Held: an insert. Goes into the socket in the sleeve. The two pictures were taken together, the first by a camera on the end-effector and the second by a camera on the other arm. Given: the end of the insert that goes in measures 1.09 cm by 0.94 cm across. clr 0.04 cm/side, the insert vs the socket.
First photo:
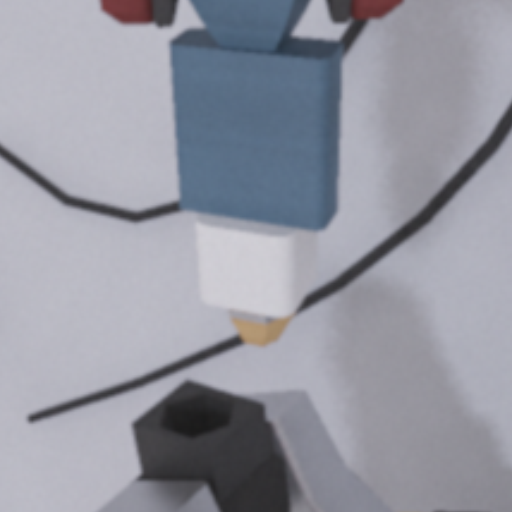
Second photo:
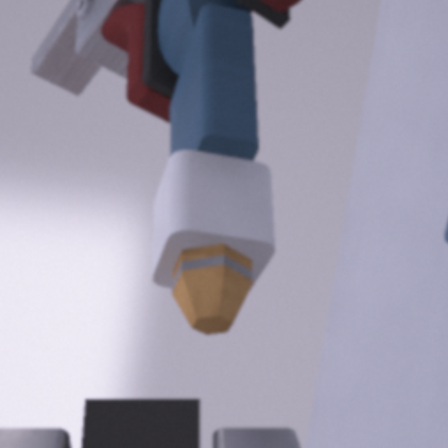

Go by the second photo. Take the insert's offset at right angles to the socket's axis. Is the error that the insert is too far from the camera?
No

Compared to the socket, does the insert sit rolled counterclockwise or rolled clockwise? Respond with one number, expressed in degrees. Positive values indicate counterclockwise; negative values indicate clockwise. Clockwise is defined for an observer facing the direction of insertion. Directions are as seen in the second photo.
14

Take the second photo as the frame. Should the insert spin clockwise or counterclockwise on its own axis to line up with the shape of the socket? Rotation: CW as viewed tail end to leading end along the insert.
Clockwise

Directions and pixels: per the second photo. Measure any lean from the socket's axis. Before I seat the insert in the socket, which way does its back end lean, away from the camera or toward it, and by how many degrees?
Toward the camera, by 6 degrees.

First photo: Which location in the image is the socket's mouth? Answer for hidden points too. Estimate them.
(197, 413)

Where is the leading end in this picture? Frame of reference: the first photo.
(260, 336)

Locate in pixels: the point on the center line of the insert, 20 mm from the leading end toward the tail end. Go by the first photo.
(258, 218)

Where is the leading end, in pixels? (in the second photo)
(212, 325)

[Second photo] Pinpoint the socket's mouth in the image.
(145, 426)

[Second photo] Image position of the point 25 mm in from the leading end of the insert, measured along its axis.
(210, 169)

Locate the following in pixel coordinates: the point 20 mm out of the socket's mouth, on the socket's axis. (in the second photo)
(150, 300)

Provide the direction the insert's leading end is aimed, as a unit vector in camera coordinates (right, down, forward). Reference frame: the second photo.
[0.00, 0.92, -0.40]

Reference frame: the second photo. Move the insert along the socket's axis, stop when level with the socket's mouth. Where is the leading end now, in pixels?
(213, 400)

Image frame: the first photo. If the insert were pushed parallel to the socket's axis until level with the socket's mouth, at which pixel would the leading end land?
(267, 396)

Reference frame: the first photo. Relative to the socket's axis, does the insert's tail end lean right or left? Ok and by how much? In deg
5° right

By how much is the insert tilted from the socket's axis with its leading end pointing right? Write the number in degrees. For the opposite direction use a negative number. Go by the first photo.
-5
